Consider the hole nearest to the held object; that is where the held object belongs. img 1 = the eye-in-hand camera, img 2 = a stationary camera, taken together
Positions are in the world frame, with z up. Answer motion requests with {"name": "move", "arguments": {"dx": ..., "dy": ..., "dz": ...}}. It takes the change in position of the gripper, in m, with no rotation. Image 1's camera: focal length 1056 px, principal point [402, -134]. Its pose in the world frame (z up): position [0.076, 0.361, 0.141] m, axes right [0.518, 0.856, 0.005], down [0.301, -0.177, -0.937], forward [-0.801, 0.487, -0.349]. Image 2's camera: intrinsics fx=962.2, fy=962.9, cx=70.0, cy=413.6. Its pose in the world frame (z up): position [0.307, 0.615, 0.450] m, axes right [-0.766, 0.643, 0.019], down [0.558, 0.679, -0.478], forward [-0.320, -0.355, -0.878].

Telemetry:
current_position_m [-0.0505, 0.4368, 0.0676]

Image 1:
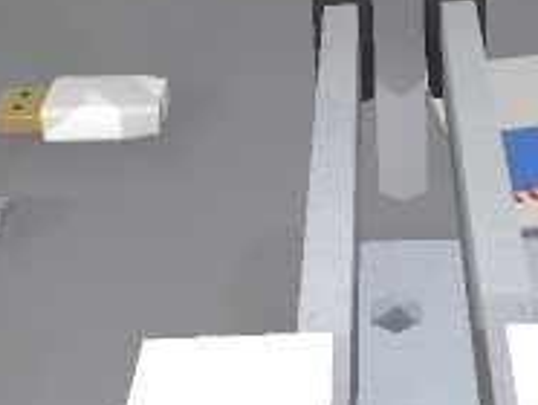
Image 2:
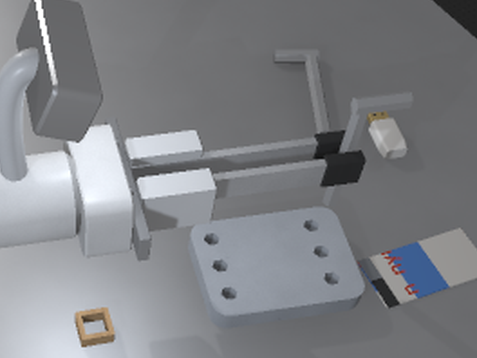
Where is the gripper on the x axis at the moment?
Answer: -0.0505
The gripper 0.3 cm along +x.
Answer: {"name": "move", "arguments": {"dx": 0.0030, "dy": 0.0000, "dz": 0.0000}}
